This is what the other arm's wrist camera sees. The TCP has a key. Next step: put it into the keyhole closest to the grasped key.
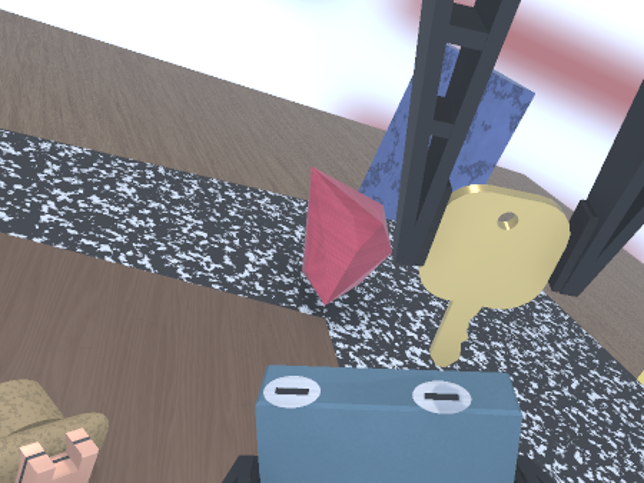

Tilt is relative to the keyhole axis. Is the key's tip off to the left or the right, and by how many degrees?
The left, 15°
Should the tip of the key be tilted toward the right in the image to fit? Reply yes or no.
yes
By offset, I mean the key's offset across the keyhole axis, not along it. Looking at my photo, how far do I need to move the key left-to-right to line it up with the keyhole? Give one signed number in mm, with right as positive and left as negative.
+0.8 mm
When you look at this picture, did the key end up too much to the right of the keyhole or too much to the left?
left
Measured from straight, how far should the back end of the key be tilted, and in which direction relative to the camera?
11°, away from the camera
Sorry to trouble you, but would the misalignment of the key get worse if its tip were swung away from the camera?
Yes
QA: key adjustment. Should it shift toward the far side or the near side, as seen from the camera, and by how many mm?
Near side, 7.4 mm
